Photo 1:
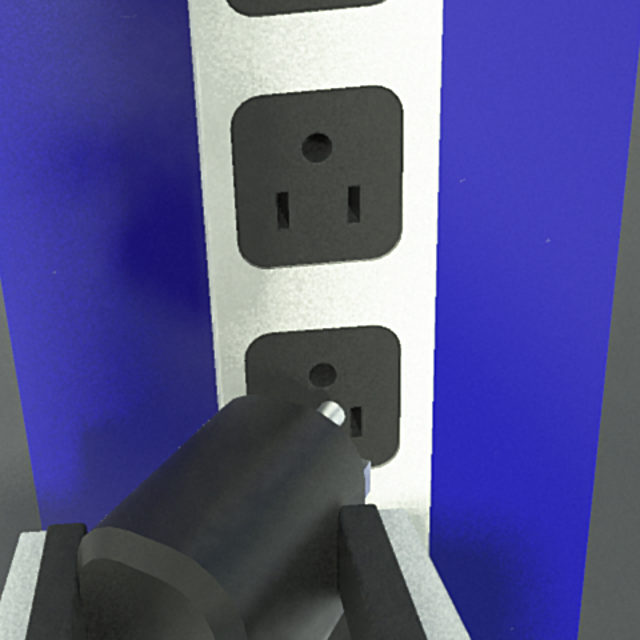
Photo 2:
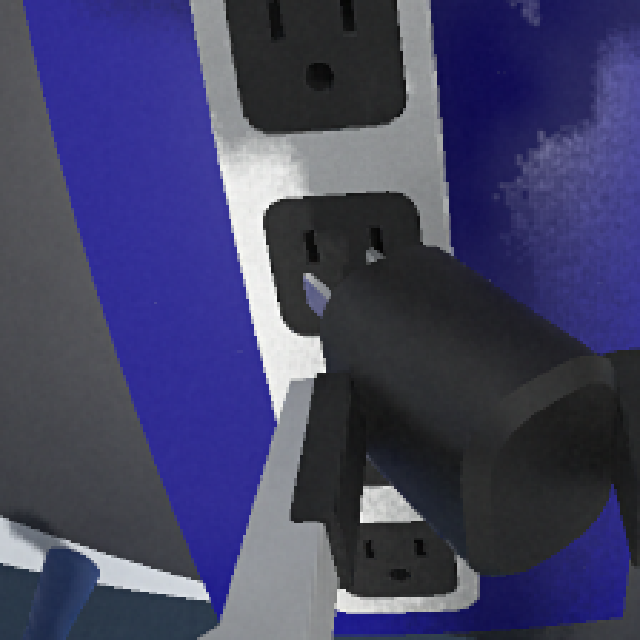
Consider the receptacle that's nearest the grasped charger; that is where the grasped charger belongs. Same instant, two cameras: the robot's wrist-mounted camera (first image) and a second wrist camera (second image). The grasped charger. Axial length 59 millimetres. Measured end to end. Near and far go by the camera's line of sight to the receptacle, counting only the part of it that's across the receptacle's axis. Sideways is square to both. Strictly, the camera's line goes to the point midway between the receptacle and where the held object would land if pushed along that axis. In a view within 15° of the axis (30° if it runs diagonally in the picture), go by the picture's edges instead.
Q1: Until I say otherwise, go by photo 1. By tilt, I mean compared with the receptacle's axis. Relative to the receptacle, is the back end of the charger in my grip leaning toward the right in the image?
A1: No

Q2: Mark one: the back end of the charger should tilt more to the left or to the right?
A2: right

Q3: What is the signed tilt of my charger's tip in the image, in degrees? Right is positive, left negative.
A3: 32°
